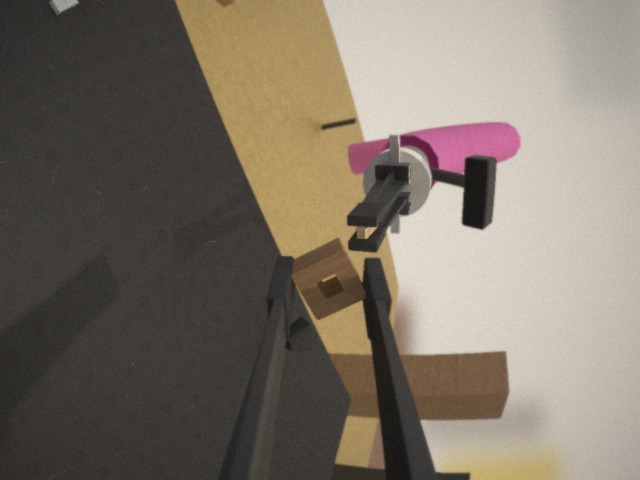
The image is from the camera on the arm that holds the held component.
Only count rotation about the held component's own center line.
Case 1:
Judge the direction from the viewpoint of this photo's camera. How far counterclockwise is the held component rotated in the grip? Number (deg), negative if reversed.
+27
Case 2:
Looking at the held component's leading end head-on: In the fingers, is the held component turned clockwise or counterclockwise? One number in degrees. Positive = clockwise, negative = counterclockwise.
+27
